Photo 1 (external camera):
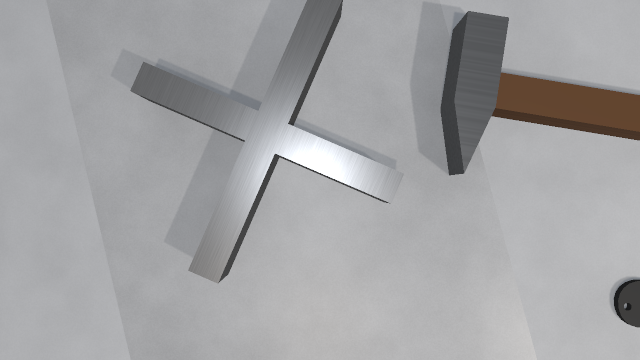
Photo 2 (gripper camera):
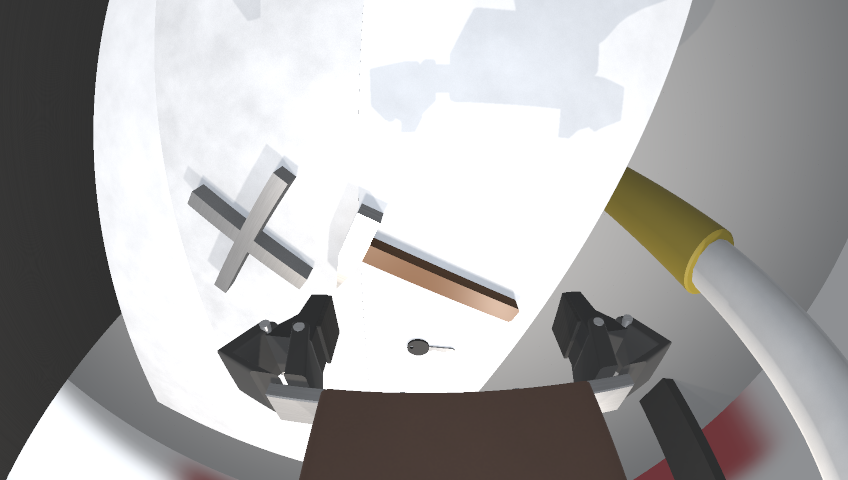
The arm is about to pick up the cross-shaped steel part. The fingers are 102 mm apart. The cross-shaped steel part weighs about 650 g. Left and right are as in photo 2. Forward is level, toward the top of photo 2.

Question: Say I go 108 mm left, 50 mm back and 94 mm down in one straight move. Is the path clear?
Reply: Yes.
